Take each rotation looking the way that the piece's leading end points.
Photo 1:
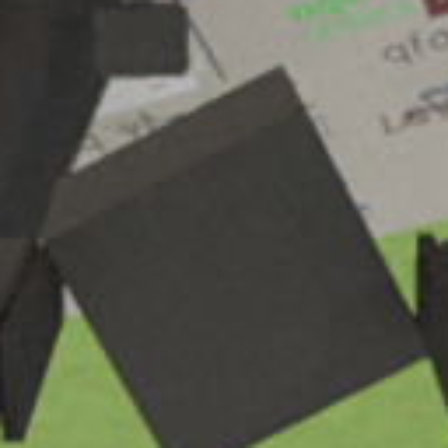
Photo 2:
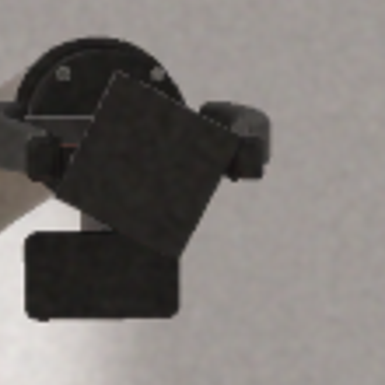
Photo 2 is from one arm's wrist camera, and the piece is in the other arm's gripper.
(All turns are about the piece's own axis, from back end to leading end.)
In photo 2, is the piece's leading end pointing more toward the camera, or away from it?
toward
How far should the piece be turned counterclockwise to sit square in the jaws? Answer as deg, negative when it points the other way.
-27
